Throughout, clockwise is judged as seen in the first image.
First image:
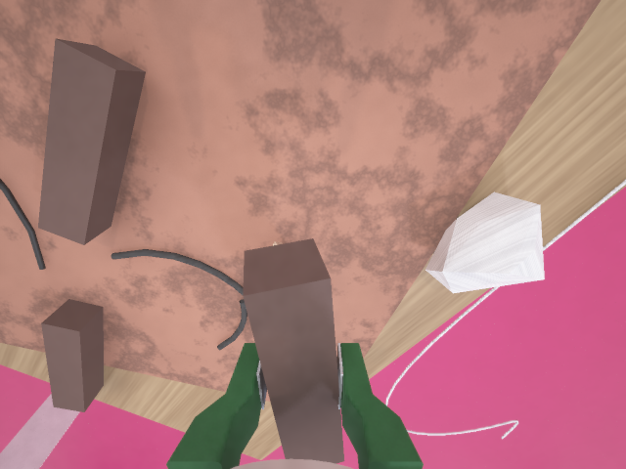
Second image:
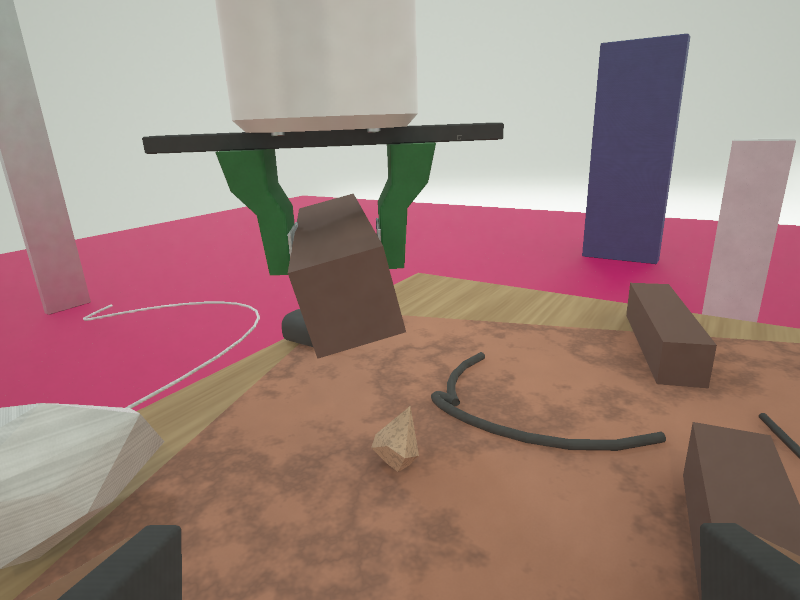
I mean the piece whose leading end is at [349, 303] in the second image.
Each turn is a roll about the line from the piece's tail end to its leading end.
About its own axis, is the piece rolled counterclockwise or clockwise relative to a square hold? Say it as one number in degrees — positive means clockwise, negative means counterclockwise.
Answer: -12.1

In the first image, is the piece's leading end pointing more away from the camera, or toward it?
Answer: Toward
